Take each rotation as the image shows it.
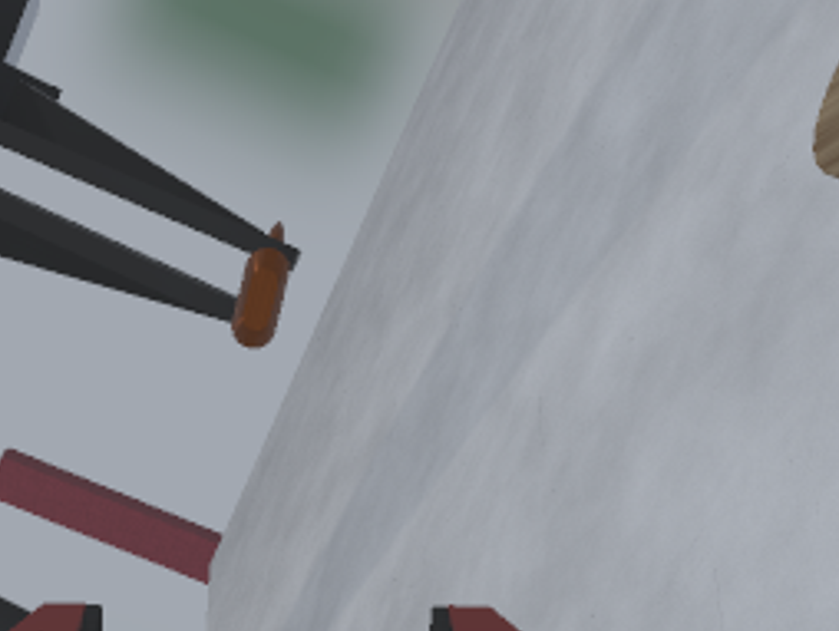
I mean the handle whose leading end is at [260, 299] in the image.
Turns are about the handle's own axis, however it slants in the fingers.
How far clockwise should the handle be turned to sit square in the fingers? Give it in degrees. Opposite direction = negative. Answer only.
10
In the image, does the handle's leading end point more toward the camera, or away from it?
Toward
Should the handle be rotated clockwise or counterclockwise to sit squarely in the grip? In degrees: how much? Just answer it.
Clockwise, 10°
